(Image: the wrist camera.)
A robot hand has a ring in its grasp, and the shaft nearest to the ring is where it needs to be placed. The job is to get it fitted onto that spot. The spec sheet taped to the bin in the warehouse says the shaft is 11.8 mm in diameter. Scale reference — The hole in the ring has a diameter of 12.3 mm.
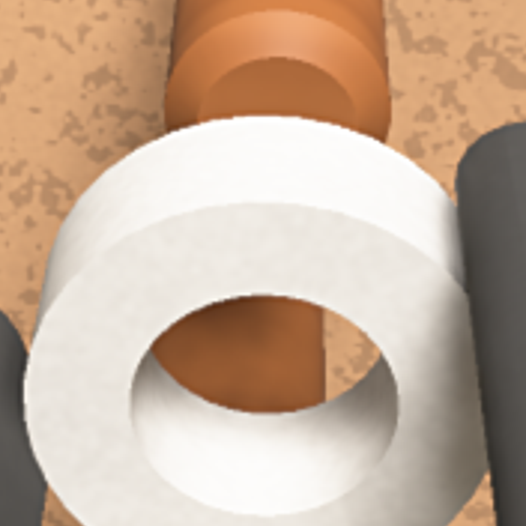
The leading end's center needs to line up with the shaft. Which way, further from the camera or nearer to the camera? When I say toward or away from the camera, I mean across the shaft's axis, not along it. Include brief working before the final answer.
Leading end at (266, 311), shaft at (277, 129)
Gap along the axis ≈ 8.8 mm
Pushed straight on, it lands at (268, 218)
Its miss has a component of 89.3 px further from the camera
Scale that way ≈ 16.81 px/mm
Offset = 89.3 / 16.81 = 5.3 mm
Answer: nearer
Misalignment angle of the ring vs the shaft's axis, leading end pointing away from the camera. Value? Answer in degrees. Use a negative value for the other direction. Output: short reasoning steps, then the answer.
Leading end at (266, 311)
10 mm back along its center line: (263, 433)
If it were straight, that would be at (263, 433)
The difference has a component of 0.0 px nearer to the camera
At about 18.05 px/mm, that's 0.0 / 18.05 = 0.0 mm
Its back end leans asin(0.0 / 10) = 0° that way
Answer: 0
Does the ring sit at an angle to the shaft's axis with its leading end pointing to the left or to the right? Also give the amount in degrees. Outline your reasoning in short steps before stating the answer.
Leading end at (266, 311)
10 mm back along its center line: (263, 433)
If it were straight, that would be at (263, 433)
The difference has a component of 0.0 px to the right
At about 22.27 px/mm, that's 0.0 / 22.27 = 0.0 mm
Its back end leans asin(0.0 / 10) = 0° that way
Answer: 0°
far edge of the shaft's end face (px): (276, 199)
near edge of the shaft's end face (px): (279, 57)
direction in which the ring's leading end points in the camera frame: [0.00, -0.49, 0.87]
